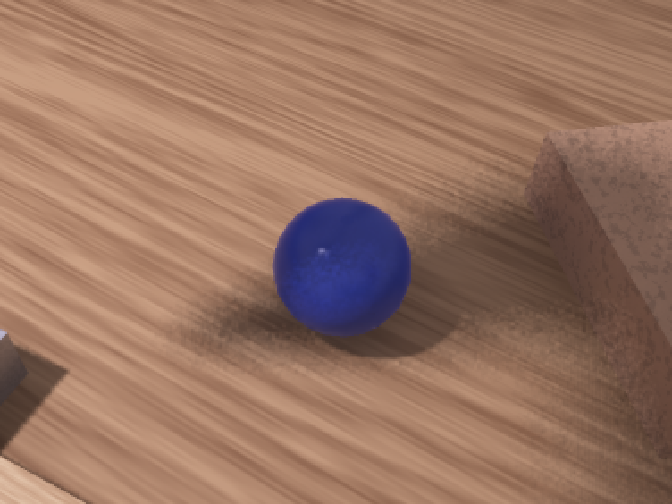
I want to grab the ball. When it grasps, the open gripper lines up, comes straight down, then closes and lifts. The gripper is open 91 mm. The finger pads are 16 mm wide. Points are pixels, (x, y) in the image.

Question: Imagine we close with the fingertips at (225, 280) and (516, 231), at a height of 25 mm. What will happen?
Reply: It's held firmly, and lifts cleanly.
